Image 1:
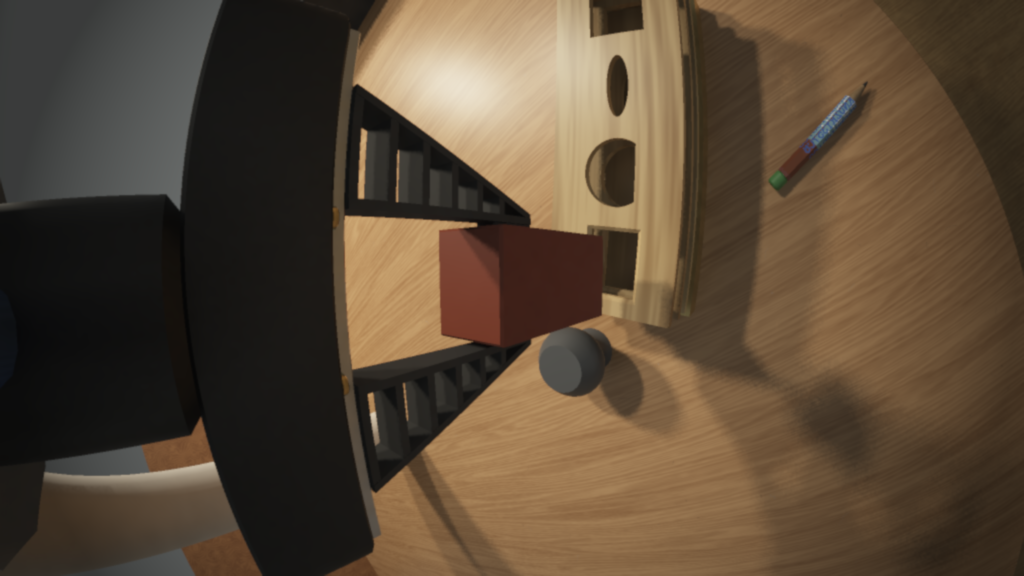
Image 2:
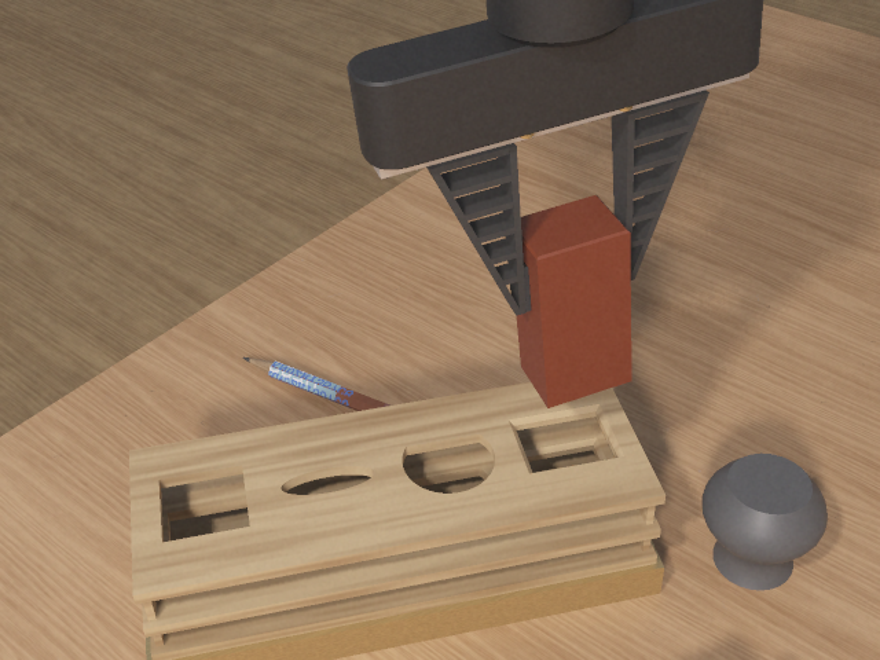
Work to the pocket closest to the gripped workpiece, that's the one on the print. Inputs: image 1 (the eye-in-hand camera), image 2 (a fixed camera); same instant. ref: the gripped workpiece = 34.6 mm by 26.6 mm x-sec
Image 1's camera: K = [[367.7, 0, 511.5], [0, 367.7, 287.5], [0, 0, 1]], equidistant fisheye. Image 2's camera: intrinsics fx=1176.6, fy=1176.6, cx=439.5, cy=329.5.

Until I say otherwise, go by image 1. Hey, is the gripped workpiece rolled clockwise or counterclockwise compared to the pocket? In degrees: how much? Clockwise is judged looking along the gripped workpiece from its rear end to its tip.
counterclockwise, 7°
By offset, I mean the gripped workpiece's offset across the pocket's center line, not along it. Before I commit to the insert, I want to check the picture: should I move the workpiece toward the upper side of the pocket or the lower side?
Move it toward the upper side in the picture.
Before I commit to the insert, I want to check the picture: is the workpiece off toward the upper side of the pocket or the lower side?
It's off toward the lower side in the picture.
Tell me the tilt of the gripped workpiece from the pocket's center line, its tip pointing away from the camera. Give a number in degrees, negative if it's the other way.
3
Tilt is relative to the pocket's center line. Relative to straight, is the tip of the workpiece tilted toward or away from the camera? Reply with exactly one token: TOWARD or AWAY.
AWAY
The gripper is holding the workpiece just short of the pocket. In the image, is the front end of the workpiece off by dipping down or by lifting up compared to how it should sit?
down
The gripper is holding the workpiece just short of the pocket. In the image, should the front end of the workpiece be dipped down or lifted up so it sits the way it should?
up
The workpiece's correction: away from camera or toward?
Toward the camera.
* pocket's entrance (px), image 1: x=610, y=263
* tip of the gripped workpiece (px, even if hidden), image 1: x=576, y=275
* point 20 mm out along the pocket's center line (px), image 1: x=594, y=267
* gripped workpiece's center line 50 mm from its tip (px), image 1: x=508, y=281
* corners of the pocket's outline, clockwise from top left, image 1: x=590, y=228, x=637, y=233, x=631, y=300, x=586, y=292
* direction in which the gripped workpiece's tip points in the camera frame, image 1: [0.61, -0.07, 0.79]
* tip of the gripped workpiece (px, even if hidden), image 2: x=575, y=375
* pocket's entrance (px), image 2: x=565, y=437
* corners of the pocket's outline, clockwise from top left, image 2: x=514, y=422, x=596, y=408, x=618, y=453, x=532, y=469
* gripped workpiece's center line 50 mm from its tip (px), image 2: x=570, y=271
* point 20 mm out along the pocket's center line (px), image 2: x=567, y=401
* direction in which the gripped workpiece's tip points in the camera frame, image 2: [0.11, 0.77, 0.63]
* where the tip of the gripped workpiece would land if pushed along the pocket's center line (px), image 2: x=571, y=439
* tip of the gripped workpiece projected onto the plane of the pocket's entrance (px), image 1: x=608, y=267
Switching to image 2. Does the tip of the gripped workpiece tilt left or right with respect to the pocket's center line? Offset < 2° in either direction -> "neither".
right
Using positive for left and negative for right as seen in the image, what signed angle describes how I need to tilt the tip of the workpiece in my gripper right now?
5°
